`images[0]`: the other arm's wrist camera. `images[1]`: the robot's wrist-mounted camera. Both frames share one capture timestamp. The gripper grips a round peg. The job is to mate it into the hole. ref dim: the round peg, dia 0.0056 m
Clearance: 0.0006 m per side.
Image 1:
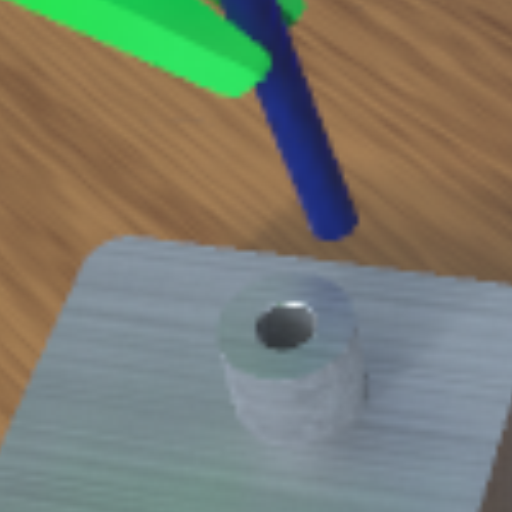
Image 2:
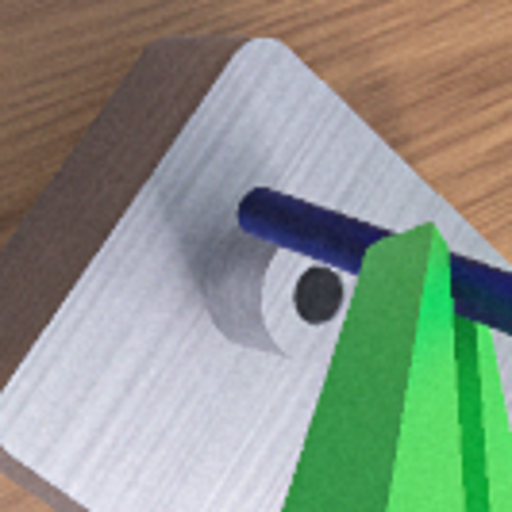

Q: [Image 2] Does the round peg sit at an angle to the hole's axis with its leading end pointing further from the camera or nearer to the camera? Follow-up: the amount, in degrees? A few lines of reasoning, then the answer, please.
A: Leading end at [259, 211]
30 mm back along its center line: [433, 275]
If it were straight, that would be at [432, 235]
The difference has a component of 8.9 px further from the camera
At about 8.07 px/mm, that's 8.9 / 8.07 = 1.1 mm
Its rear end leans asin(1.1 / 30) = 2° that way, so its leading end points nearer to the camera
Final answer: 2° nearer
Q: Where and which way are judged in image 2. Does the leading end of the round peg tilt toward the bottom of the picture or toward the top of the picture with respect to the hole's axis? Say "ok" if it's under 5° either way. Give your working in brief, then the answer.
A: Leading end at [259, 211]
30 mm back along its center line: [433, 275]
If it were straight, that would be at [432, 235]
The difference has a component of 39.1 px toward the bottom of the picture
At about 10.35 px/mm, that's 39.1 / 10.35 = 3.8 mm
Its rear end leans asin(3.8 / 30) = 7° that way, so its leading end points toward the top of the picture
Final answer: up
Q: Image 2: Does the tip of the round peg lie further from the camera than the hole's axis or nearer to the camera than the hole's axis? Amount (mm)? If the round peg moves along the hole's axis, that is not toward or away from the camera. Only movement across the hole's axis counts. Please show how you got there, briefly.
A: Image 2: leading end at [259, 211], hole at [319, 294]
Image 1: leading end at [334, 221], hole at [285, 325]
Let g be the gap along the axis, d the offset away from image 2's camera, and s the offset downward in image 2
s ≈ -8.0 mm
In image 2 it looks -8.1 mm out along the axis: 0.59 g + 0.81 d + 0.03 s = -8.1
In image 1 it looks 10.0 mm out along the axis: 0.67 g - 0.75 d = 10.0
Solving: g = 2.2 mm, d = -11.3 mm
Final answer: 11.3 mm nearer
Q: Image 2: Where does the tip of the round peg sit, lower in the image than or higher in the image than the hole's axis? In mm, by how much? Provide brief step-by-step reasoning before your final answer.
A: Leading end at [259, 211], hole at [319, 294]
Gap along the axis ≈ 2.2 mm
Pushed straight in, it lands at [247, 209]
Its miss has a component of 72.1 px toward the top of the picture
Scale that way ≈ 8.97 px/mm
Offset = 72.1 / 8.97 = 8.0 mm
Final answer: 8.0 mm higher
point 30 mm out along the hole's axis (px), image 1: [241, 131]
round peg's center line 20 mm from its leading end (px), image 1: [288, 104]
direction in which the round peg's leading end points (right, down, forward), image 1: [0.08, 0.59, 0.80]
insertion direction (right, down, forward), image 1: [-0.02, 0.65, 0.76]
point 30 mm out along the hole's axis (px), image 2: [492, 328]
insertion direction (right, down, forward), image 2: [-0.64, -0.07, 0.76]
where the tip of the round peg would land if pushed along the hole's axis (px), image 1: [337, 235]
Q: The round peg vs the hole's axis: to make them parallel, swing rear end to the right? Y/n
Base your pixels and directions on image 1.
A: yes
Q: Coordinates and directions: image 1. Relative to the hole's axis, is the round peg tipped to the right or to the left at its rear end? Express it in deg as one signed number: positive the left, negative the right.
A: 7
